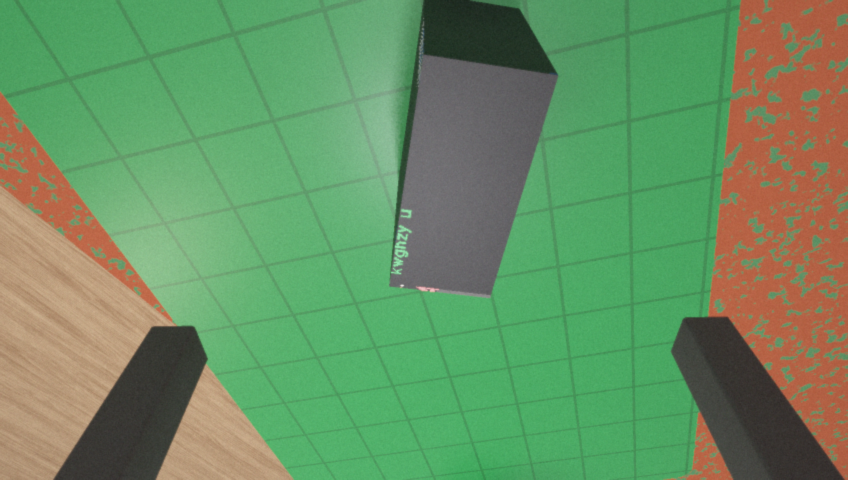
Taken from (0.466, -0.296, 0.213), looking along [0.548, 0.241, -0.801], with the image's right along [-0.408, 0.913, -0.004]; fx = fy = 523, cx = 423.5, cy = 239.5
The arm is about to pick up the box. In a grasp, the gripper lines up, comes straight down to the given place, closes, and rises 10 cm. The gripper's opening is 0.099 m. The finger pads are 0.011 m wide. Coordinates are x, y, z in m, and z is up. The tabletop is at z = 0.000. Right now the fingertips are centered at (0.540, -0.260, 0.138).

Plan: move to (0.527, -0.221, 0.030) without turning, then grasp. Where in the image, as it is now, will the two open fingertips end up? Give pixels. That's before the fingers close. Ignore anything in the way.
(410, 137) and (672, 131)

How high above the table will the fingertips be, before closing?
0.030 m

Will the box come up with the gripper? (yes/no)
no
